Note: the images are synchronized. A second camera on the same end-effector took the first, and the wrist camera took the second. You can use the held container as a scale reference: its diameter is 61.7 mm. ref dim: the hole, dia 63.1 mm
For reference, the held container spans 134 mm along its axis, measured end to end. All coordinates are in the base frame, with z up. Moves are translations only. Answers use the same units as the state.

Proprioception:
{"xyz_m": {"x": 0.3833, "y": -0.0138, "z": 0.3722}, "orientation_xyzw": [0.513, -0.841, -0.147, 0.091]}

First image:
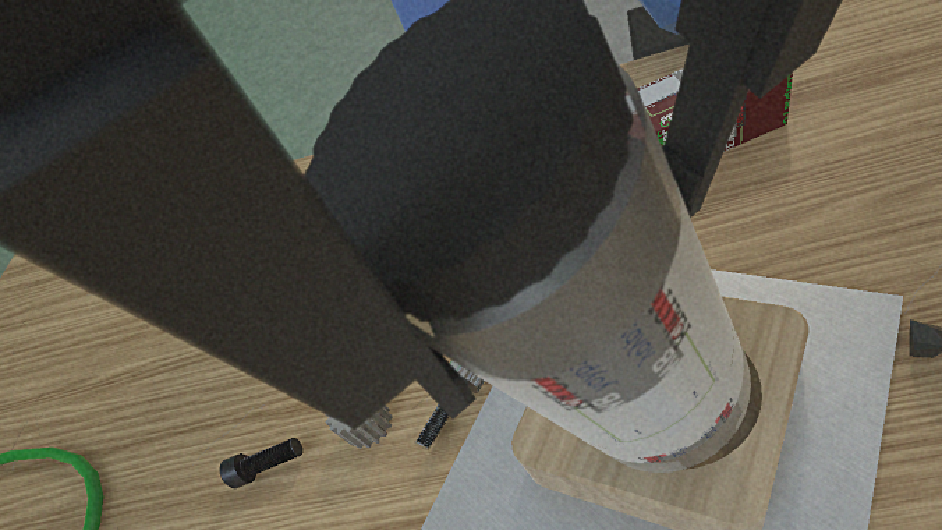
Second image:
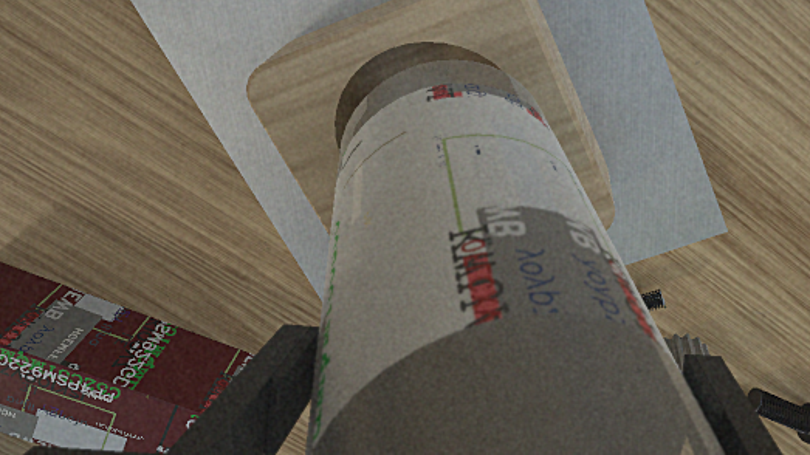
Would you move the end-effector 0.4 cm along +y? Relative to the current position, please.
{"x": 0.0000, "y": 0.0040, "z": 0.0000}
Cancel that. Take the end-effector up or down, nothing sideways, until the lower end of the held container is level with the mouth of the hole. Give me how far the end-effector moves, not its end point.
{"x": 0.0000, "y": 0.0000, "z": -0.0112}
